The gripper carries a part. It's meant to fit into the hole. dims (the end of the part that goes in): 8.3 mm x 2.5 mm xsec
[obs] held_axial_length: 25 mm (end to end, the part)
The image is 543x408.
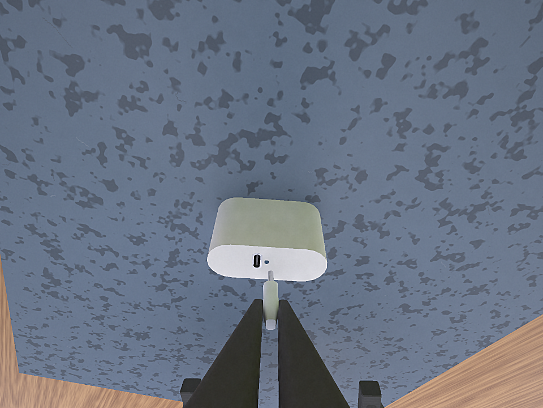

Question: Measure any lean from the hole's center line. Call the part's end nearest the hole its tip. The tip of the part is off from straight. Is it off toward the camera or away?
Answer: away

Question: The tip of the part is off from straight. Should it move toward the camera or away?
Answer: toward

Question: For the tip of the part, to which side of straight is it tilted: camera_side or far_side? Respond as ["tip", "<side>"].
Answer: ["tip", "far_side"]

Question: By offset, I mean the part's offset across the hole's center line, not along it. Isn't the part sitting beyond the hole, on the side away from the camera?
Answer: Yes

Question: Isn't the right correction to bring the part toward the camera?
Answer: Yes

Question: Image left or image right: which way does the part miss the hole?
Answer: Image right

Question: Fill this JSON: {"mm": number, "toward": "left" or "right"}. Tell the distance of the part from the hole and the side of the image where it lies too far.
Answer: {"mm": 6.3, "toward": "right"}

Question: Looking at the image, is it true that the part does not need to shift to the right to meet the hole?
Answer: Yes
